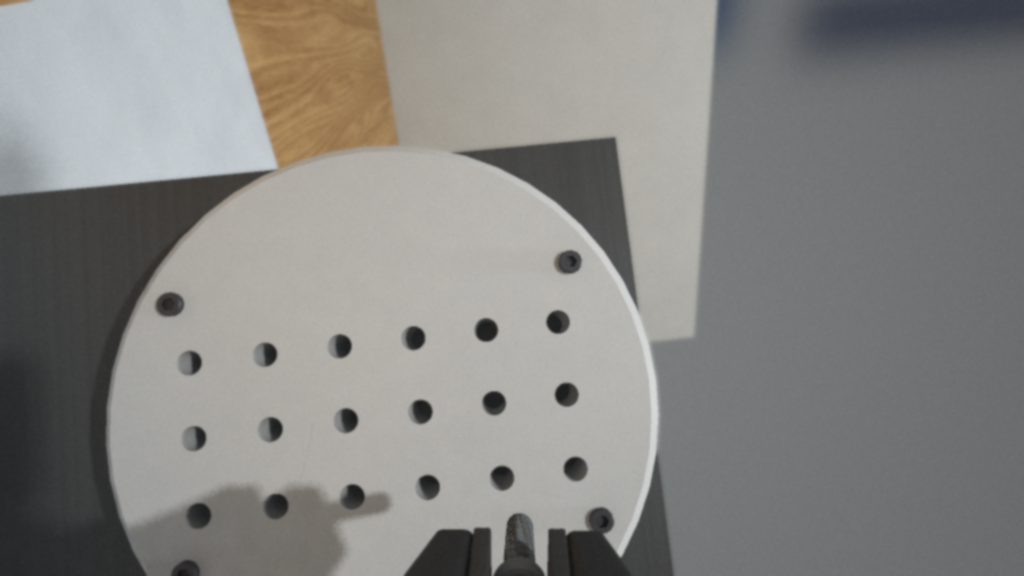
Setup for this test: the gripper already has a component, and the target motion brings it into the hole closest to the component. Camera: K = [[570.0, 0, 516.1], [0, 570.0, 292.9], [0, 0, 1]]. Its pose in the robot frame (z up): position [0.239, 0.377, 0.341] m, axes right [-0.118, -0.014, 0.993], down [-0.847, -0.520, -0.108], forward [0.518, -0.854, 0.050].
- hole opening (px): [502, 478]
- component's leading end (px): [519, 526]
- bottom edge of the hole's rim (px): [502, 490]
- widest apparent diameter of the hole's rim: 26 px
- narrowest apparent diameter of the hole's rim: 25 px
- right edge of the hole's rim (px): [514, 478]
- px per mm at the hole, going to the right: 5.0
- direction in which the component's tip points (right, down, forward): [0.01, 0.08, 1.00]
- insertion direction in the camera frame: [-0.04, 0.10, 0.99]

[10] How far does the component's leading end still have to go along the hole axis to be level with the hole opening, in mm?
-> Unclear from nearly end-on: roughly 25 to 38 mm. A side view would settle it.
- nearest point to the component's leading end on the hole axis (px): [505, 526]
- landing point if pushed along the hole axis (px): [512, 477]

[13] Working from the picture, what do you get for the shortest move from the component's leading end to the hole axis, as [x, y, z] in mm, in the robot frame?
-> [0.2, 0.1, -2.1]

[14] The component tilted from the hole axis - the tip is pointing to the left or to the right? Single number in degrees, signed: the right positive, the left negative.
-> 3

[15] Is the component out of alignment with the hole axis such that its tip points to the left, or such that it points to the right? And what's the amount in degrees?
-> right, 3°

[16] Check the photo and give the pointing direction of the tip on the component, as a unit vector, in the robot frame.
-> [0.45, -0.89, 0.05]

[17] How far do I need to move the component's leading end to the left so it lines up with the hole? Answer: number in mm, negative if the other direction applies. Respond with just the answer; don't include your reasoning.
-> 2

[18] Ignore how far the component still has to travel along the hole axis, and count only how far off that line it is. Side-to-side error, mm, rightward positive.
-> 2 mm

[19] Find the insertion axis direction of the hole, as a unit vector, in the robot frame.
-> [0.44, -0.90, 0.00]
